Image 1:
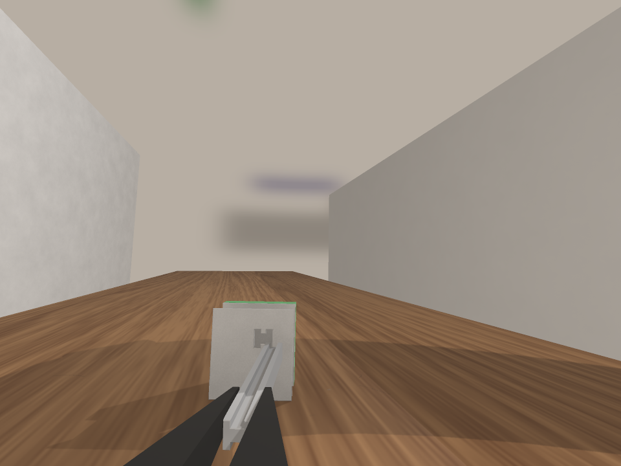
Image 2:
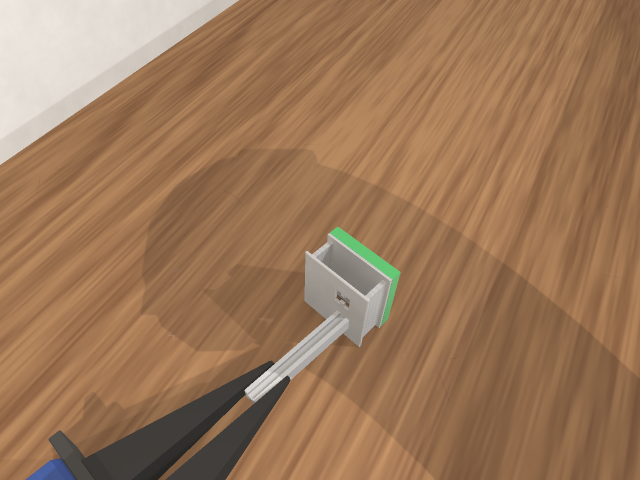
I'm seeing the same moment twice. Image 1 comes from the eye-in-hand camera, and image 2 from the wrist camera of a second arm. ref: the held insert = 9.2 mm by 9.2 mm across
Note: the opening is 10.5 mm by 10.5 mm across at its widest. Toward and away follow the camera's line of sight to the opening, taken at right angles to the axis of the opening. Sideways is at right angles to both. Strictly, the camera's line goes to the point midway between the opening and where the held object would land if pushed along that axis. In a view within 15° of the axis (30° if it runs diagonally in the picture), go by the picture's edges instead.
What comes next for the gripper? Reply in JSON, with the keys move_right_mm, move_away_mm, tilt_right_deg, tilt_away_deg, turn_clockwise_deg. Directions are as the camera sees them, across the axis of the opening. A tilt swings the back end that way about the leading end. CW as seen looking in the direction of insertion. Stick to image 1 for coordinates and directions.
{"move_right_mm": -8.6, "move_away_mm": -0.8, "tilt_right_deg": 1, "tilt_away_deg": -4, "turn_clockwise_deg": 1}
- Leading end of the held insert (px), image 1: (274, 350)
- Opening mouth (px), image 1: (263, 338)
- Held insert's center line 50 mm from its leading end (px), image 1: (250, 403)
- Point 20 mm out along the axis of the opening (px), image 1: (256, 350)
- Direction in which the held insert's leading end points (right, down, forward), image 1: [0.04, 0.04, 1.00]
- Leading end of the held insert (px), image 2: (343, 318)
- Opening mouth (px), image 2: (342, 299)
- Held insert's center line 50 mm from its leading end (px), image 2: (276, 377)
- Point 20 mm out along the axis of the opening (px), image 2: (317, 321)
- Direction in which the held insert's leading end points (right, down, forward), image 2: [0.72, -0.55, 0.42]
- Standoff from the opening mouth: 0.007 m
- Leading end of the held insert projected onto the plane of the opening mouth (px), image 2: (351, 311)
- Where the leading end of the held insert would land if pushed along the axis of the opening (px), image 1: (275, 346)
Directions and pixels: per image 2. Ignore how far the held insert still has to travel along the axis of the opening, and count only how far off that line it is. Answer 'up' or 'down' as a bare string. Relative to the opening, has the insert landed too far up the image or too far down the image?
down
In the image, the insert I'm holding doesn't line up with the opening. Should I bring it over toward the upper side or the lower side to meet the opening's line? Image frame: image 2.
upper
